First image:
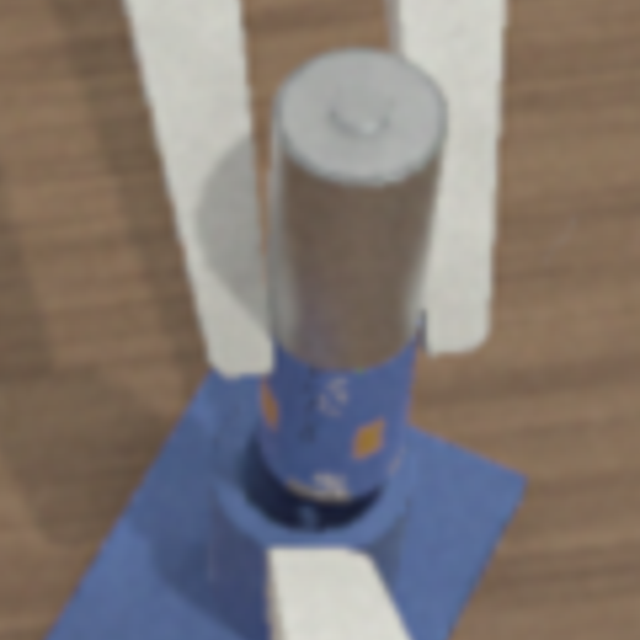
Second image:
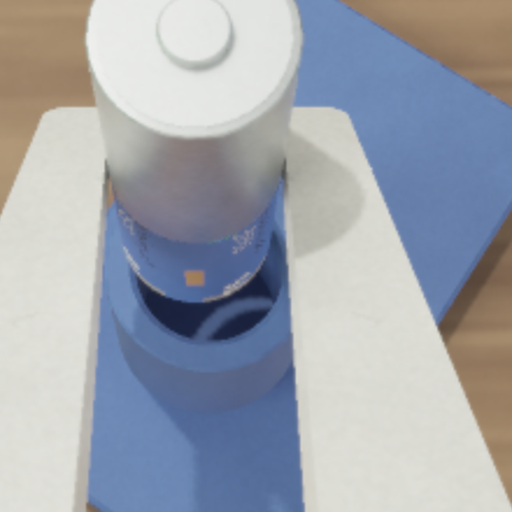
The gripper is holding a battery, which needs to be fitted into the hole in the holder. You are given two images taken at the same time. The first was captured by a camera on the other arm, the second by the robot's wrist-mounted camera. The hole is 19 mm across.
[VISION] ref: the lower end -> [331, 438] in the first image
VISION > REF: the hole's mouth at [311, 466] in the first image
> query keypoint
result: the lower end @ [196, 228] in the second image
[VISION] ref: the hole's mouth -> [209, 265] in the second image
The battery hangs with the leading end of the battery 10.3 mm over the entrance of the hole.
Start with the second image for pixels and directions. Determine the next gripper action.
Move the battery 2 mm right and 2 mm down in the image. Then push it straight in.
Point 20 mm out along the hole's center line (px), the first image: [319, 387]
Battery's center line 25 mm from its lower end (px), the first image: [341, 328]
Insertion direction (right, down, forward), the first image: [0.05, 0.51, 0.86]
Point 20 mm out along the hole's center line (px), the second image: [210, 222]
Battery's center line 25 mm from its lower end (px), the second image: [195, 169]
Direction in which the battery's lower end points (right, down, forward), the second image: [0.00, 0.37, 0.93]
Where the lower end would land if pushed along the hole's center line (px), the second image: [196, 250]
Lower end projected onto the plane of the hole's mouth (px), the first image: [327, 478]
